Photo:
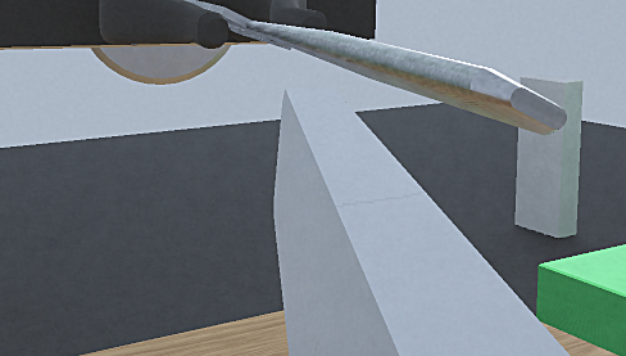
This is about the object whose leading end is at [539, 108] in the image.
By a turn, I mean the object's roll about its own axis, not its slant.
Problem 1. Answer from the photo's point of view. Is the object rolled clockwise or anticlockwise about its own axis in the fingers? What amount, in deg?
clockwise, 27°
